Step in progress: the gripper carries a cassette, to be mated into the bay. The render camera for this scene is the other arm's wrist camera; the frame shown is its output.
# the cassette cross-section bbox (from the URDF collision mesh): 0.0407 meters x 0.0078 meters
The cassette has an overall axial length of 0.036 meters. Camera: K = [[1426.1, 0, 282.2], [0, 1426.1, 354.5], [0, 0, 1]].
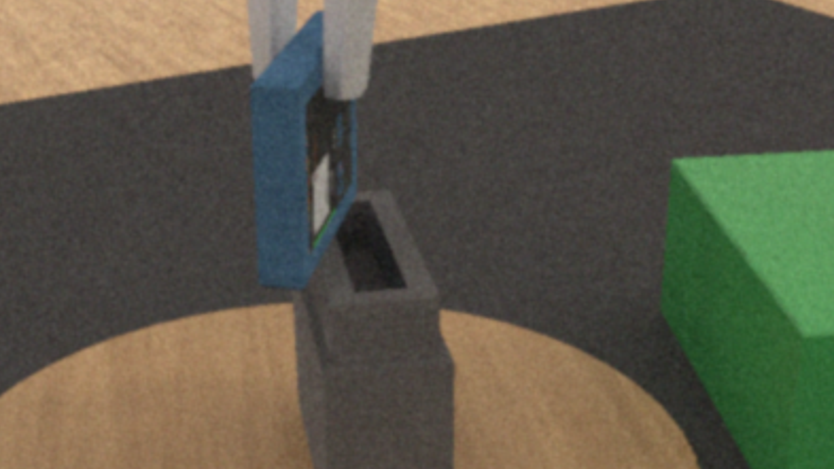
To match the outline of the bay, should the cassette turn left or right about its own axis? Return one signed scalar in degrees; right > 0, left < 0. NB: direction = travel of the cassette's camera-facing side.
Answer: 21
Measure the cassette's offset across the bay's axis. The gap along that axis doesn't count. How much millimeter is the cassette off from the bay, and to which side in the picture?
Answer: 9.3 mm to the left
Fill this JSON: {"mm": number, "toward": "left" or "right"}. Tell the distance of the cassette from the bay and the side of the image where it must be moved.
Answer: {"mm": 9.3, "toward": "right"}
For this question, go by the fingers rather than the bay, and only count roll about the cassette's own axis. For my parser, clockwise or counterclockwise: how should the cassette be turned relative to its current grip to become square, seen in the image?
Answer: clockwise
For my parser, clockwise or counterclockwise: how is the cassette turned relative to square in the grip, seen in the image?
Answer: counterclockwise
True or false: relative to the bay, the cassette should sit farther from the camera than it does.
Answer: True
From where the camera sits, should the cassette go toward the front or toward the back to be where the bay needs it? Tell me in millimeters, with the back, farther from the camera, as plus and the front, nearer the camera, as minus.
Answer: +2.0 mm
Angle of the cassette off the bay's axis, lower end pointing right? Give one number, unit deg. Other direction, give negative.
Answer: -1
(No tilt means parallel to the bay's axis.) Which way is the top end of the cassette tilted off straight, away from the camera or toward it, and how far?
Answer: Toward the camera, 2 degrees
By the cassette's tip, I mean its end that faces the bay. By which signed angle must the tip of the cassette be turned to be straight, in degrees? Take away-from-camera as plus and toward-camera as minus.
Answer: -2°
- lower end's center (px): [311, 241]
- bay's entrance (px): [363, 242]
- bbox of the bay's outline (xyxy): [323, 199, 408, 292]
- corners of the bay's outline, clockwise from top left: [323, 203], [370, 199], [408, 288], [354, 292]
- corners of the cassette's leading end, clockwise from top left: [320, 198], [350, 201], [300, 290], [266, 287]
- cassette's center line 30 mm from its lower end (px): [306, 80]
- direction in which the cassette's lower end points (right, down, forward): [0.03, 0.87, 0.49]
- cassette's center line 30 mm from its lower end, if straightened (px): [303, 78]
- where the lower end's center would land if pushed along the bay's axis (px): [311, 249]
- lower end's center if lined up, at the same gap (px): [362, 235]
